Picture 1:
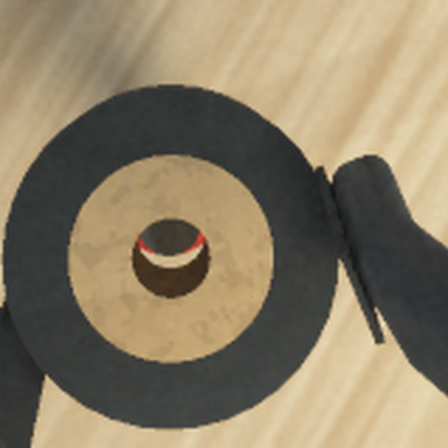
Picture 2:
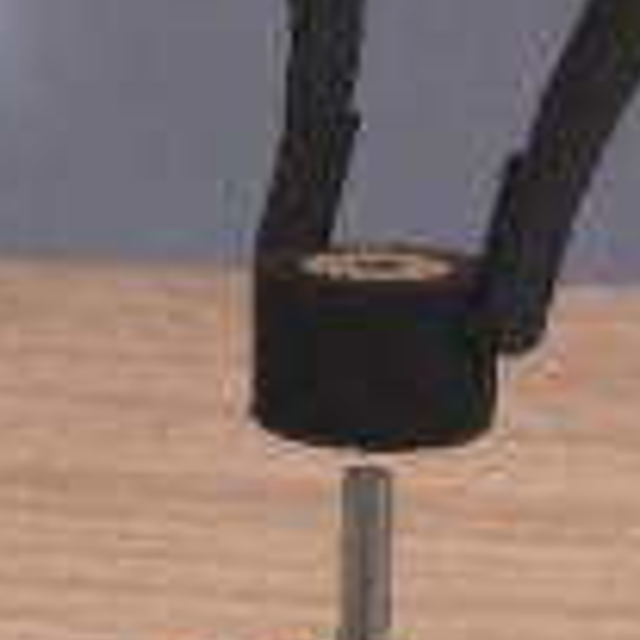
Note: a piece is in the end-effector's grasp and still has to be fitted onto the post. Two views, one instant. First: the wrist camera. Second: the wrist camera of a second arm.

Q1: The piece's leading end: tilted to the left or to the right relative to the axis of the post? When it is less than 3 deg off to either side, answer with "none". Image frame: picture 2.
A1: none
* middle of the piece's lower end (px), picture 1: [170, 232]
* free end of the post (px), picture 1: [169, 224]
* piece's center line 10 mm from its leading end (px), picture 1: [170, 244]
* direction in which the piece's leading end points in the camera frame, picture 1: [-0.03, 0.06, 1.00]
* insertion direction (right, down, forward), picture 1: [-0.03, 0.06, 1.00]
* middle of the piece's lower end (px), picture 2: [371, 421]
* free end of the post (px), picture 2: [369, 473]
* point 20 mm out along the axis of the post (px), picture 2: [375, 316]
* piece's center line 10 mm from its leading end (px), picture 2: [373, 342]
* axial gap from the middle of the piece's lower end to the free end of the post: 6.7 mm
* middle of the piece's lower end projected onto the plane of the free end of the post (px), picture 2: [369, 473]
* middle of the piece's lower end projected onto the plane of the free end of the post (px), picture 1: [170, 224]
